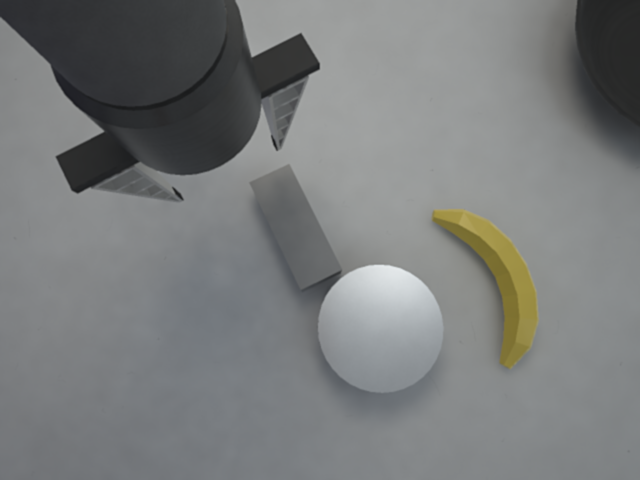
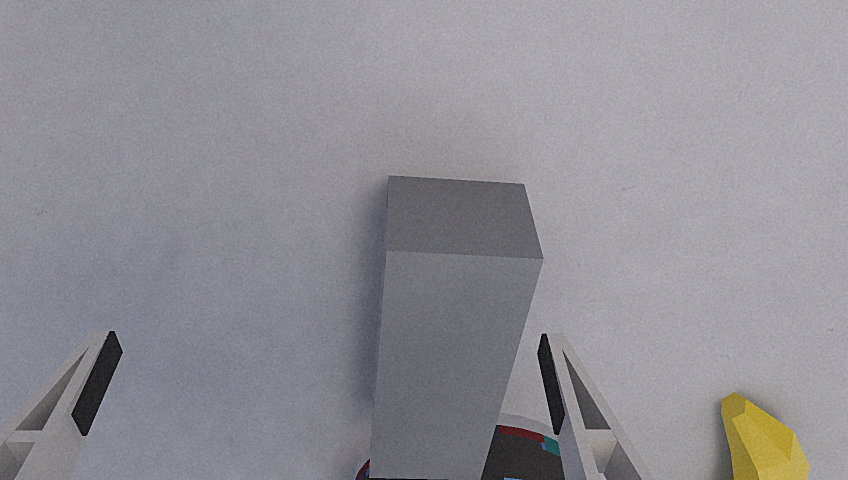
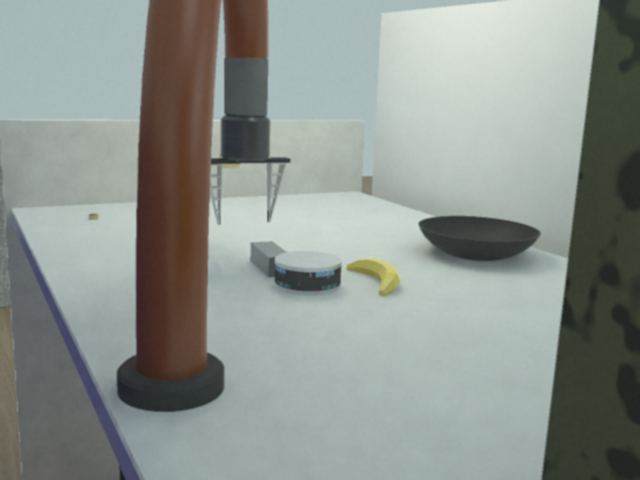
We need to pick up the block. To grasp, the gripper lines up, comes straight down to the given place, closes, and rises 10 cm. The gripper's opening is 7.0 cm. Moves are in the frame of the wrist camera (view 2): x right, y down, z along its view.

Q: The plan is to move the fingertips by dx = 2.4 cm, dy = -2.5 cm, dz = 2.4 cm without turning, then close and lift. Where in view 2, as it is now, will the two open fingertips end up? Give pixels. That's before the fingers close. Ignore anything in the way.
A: [295, 199] and [634, 204]

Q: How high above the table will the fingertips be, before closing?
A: 2.1 cm

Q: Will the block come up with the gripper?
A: No

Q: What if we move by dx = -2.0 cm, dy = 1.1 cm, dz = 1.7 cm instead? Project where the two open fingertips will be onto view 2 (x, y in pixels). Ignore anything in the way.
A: [60, 383] and [424, 383]

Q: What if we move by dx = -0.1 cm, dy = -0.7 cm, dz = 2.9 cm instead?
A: [178, 286] and [509, 289]

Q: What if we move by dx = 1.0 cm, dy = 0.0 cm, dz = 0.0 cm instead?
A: [179, 341] and [597, 343]

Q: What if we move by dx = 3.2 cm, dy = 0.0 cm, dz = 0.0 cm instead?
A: [316, 341] and [729, 343]

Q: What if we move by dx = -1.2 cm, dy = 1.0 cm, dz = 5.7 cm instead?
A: [178, 345] and [452, 347]

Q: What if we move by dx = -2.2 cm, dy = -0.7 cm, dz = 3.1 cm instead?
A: [83, 287] and [411, 290]
